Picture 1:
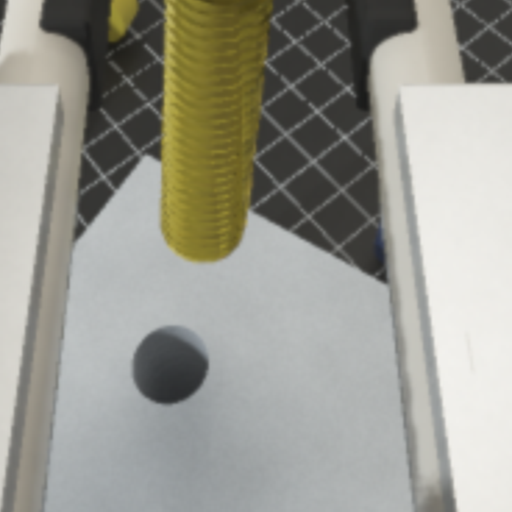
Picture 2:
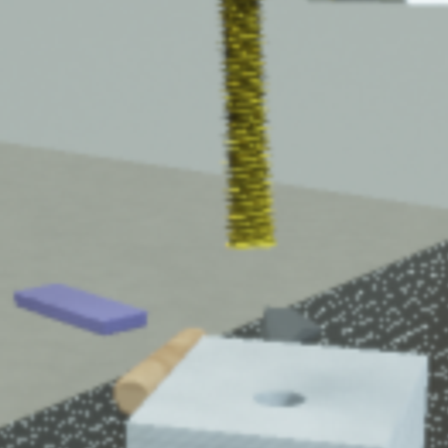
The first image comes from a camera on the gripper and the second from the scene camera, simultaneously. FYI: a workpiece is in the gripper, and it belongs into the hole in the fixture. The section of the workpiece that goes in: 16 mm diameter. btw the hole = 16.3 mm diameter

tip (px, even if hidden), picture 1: (202, 225)
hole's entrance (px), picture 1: (170, 363)
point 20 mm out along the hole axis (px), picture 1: (155, 320)
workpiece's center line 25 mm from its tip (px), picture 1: (208, 146)
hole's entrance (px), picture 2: (279, 398)
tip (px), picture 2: (251, 246)
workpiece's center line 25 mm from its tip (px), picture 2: (247, 162)
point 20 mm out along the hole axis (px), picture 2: (281, 335)
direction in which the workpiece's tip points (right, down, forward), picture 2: [0.05, 0.99, 0.16]
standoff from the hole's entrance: 44.6 mm
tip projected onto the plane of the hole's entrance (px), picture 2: (247, 388)
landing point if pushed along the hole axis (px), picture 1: (229, 334)
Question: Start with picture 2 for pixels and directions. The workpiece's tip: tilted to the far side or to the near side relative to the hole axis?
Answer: near side
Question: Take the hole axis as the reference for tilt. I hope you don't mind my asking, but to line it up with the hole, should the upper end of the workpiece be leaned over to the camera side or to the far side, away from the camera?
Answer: Camera side
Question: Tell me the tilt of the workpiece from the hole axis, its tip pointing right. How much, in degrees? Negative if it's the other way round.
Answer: 4
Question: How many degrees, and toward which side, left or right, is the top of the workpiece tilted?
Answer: 4 degrees, left
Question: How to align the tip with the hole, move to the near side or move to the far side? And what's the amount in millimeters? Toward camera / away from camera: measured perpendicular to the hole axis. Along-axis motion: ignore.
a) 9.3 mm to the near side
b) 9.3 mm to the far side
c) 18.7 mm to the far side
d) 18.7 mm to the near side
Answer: a
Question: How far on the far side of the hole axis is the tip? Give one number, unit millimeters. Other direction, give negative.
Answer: 9.3
